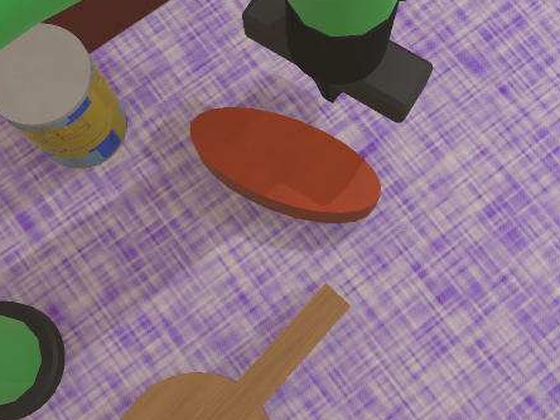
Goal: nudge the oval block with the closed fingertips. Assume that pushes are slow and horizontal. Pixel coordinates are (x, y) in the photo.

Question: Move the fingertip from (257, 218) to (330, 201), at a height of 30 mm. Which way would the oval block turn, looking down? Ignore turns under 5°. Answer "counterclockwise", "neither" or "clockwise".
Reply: counterclockwise
